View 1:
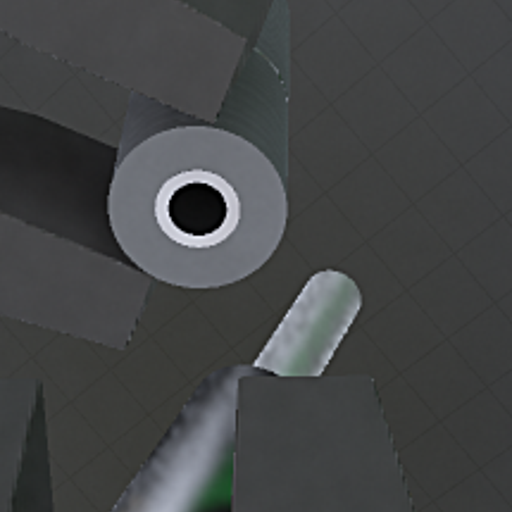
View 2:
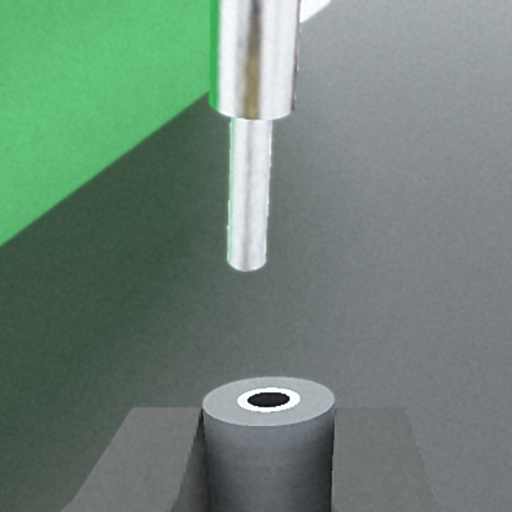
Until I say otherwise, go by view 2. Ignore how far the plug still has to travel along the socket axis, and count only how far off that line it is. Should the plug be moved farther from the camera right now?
No
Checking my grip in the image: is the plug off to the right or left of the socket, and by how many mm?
Left, 2 mm
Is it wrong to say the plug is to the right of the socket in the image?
Yes
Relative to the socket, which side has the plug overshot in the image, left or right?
Left
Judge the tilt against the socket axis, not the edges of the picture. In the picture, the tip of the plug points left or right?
left
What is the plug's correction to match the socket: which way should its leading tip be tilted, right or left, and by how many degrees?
Right, 4 degrees
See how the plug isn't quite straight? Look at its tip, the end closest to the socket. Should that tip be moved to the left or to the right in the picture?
Right
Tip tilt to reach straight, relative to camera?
17° toward the camera.
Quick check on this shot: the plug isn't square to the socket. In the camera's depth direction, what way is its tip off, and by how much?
Away from the camera, 17°
